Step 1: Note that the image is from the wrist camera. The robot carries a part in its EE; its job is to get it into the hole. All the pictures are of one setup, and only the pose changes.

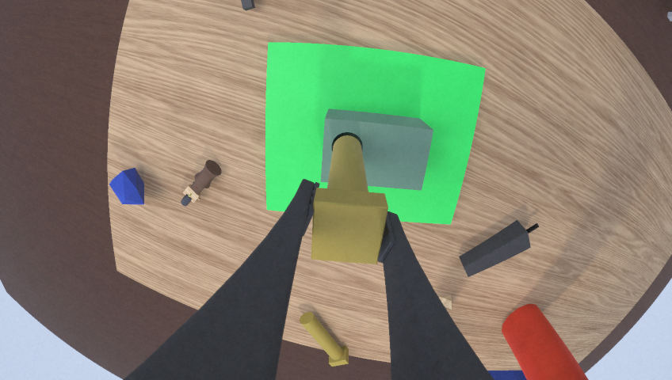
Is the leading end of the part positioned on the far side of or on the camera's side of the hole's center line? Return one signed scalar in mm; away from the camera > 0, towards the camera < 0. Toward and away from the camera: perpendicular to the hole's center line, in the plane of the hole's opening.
0
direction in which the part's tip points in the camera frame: [0.03, -0.41, 0.91]

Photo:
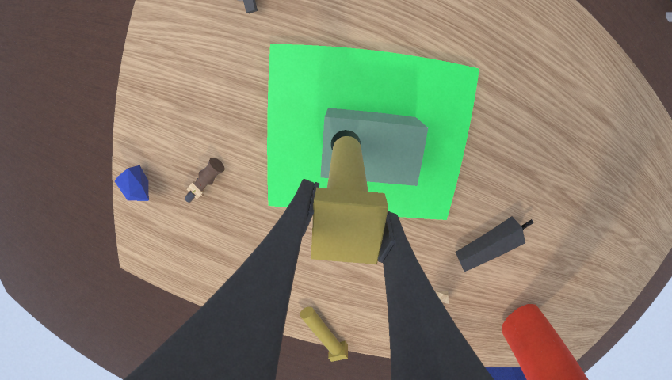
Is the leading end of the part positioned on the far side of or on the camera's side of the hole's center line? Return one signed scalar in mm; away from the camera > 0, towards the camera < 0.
0
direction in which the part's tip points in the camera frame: [0.03, -0.40, 0.91]
